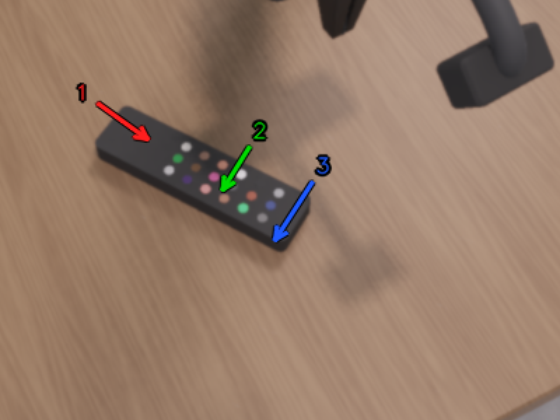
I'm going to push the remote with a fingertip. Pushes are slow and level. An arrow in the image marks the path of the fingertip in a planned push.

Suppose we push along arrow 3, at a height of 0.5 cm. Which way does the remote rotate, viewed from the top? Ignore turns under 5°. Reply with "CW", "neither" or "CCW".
CW
